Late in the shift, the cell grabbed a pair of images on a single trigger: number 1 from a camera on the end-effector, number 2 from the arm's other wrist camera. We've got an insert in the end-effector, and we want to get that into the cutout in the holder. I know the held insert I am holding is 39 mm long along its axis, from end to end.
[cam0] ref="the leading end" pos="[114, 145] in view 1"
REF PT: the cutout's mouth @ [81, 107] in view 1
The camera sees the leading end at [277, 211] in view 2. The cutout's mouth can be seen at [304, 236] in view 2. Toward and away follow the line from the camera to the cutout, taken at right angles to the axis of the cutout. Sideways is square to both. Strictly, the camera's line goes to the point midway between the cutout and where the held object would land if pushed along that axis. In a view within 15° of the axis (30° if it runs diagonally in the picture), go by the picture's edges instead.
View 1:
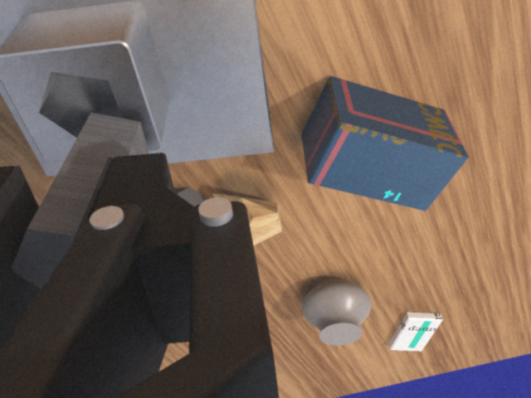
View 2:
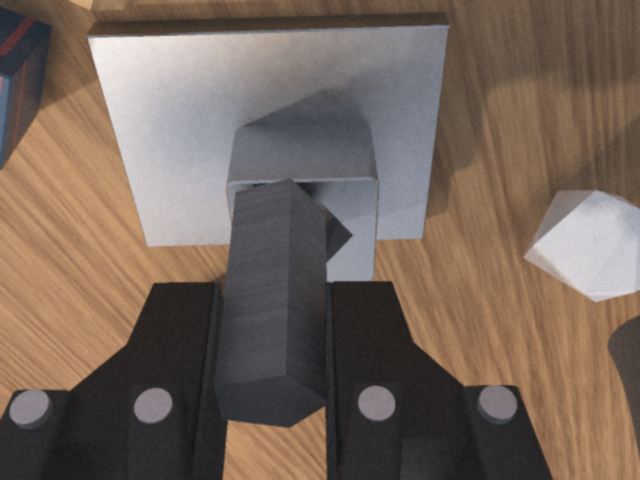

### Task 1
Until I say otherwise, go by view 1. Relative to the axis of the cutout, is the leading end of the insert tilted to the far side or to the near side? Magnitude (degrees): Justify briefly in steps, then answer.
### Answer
If it were straight, the insert would be seen about 40° from end-on
It's seen about 34° from end-on
Its tail end leans 40 - 34 = 6° to the near side, so its leading end points to the far side
Answer: Far side, 6°

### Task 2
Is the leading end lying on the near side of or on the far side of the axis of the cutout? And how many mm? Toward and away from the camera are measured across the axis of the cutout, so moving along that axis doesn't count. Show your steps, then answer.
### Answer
View 1: leading end at [114, 145], cutout at [81, 107]
View 2: leading end at [277, 211], cutout at [304, 236]
Let g be the gap along the axis, d the offset away from view 1's camera, and s the offset to the right in view 1
s ≈ 9.1 mm
In view 1 it looks 5.0 mm out along the axis: 0.61 g + 0.79 d - 0.05 s = 5.0
In view 2 it looks -4.7 mm out along the axis: 0.66 g - 0.63 d - 0.4 s = -4.7
Solving: g = 2.9 mm, d = 4.7 mm
Answer: Far side, 4.7 mm

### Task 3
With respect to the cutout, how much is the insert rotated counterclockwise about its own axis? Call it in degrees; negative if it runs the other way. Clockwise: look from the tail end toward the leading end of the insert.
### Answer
-2
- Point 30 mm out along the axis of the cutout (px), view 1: [42, 203]
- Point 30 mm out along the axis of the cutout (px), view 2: [305, 357]
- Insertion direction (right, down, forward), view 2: [-0.02, -0.67, 0.74]
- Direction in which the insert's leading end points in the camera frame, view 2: [-0.02, -0.75, 0.66]
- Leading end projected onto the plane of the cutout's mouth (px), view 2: [277, 202]
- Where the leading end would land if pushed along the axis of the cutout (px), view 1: [116, 137]
